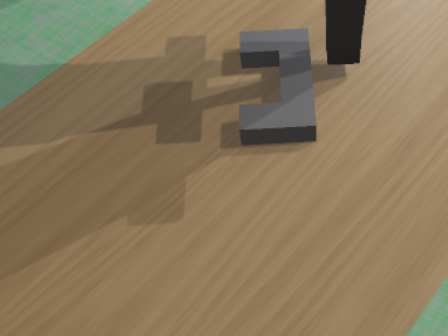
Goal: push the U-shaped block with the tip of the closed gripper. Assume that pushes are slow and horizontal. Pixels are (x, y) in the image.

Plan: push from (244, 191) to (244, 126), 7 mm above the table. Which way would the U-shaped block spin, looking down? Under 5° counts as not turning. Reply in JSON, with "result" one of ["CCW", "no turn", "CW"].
{"result": "CW"}
